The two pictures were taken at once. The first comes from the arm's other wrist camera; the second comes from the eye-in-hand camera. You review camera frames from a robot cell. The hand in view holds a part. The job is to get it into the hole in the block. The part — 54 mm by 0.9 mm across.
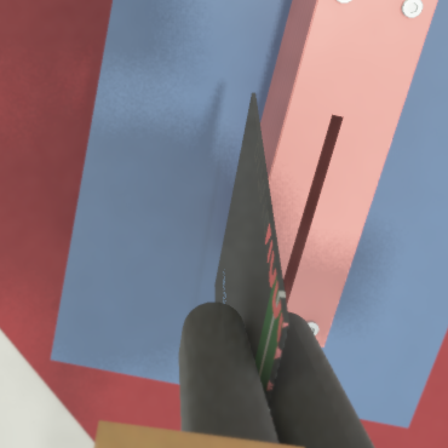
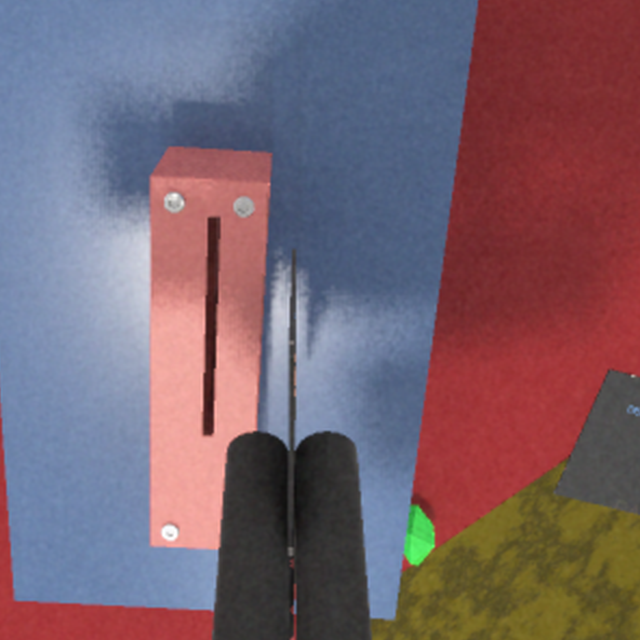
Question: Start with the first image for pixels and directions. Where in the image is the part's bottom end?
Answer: (233, 194)

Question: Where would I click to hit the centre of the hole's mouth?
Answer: (307, 219)

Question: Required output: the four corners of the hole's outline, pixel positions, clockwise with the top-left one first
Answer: (332, 114), (343, 116), (284, 313), (274, 311)

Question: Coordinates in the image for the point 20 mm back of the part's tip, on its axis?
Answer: (236, 237)

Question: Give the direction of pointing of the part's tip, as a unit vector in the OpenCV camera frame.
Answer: [0.04, -0.47, 0.88]

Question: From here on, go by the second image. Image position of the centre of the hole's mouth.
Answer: (210, 332)

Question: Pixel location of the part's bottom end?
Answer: (293, 361)

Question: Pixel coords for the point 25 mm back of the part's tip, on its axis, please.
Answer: (293, 395)

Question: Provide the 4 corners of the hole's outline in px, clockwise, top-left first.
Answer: (208, 216), (220, 217), (213, 436), (202, 435)

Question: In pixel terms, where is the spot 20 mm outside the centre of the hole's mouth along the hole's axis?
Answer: (204, 363)

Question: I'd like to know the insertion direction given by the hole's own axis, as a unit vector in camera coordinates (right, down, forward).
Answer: [0.00, -0.43, 0.90]

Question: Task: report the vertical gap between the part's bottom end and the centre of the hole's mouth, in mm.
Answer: 4.7

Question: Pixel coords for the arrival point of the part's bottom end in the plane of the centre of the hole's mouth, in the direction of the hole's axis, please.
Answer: (293, 354)

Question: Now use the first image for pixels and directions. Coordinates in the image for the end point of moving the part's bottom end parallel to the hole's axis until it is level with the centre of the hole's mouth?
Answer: (233, 187)

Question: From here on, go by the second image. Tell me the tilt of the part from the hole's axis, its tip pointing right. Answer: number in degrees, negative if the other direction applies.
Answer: +1

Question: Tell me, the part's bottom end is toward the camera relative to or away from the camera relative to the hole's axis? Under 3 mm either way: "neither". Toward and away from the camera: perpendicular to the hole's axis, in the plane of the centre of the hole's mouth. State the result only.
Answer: away

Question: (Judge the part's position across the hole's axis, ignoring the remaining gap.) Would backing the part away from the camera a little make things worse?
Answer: Yes

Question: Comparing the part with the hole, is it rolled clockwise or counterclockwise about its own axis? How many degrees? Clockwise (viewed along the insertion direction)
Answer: 4° counterclockwise

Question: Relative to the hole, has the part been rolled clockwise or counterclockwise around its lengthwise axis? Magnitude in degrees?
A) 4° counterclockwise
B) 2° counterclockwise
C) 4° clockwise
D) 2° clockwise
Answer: A

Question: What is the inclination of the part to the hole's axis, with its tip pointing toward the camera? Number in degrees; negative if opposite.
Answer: -5

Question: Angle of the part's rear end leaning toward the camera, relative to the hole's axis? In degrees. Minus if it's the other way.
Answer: +5

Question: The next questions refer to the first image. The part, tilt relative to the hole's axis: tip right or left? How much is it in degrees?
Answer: 1° right
